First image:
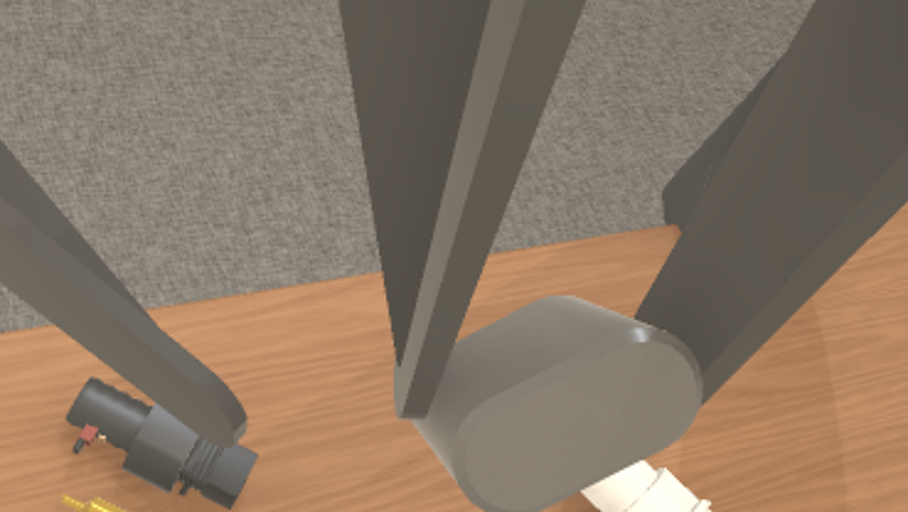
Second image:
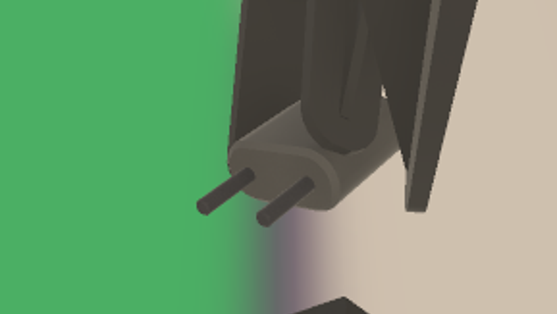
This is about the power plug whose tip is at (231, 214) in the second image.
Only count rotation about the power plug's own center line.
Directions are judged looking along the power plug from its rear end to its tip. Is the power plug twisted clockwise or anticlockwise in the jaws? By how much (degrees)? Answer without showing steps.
Anticlockwise, 31°

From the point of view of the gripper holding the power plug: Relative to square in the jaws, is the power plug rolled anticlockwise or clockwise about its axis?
Anticlockwise
